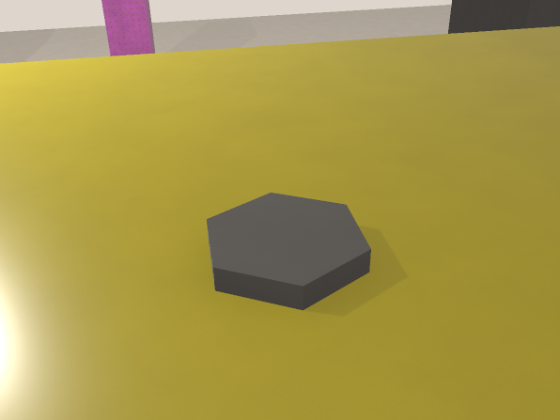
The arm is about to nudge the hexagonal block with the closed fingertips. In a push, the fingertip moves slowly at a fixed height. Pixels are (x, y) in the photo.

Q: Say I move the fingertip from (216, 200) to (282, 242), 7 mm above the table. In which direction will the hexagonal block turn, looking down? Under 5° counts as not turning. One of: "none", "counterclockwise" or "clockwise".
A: none
